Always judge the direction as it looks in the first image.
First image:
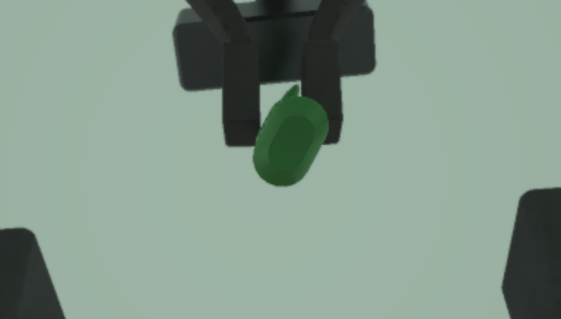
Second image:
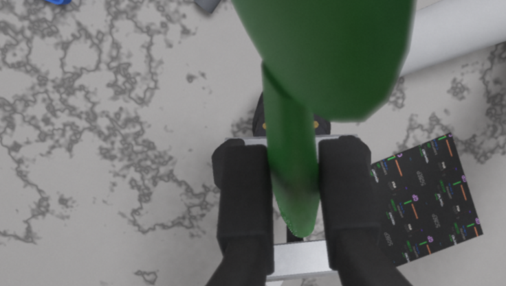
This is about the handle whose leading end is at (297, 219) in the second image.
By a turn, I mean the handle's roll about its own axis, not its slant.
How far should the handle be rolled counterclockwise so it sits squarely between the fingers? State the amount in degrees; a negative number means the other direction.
+29.7
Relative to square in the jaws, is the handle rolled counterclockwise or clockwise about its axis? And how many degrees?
clockwise, 29.7°
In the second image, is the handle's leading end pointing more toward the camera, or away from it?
away
